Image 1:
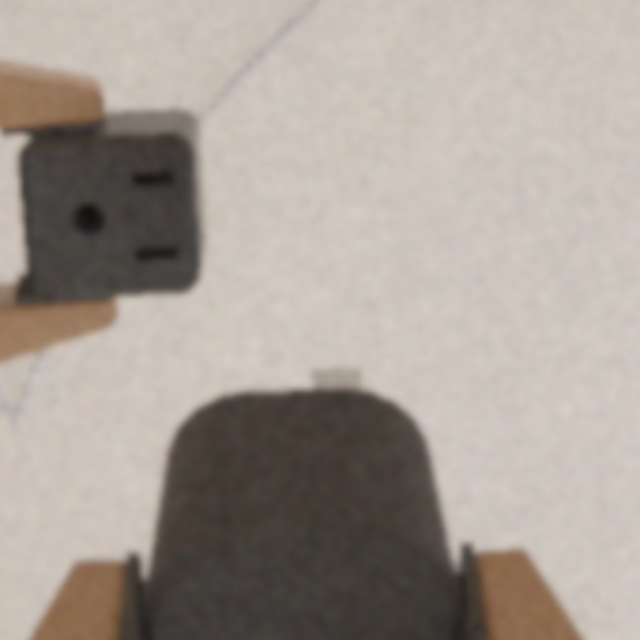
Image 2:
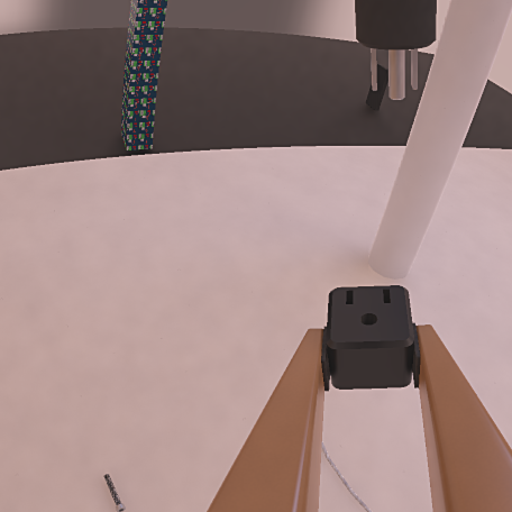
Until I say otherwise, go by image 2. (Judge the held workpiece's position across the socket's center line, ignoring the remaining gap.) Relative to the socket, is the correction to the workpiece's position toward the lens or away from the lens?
Toward the lens

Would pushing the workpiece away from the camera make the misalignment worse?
Yes

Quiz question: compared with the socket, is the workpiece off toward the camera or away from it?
Away from it

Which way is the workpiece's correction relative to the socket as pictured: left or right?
Left

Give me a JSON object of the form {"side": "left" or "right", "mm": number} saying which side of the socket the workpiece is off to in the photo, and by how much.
{"side": "right", "mm": 10}
